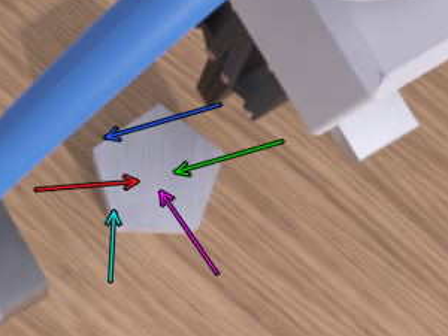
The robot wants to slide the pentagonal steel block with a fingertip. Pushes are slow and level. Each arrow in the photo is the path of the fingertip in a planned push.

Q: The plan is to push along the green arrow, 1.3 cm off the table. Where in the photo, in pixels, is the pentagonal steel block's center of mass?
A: [154, 177]

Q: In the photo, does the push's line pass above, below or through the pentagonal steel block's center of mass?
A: Through it

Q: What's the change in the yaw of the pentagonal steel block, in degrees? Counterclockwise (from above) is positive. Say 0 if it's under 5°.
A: 0
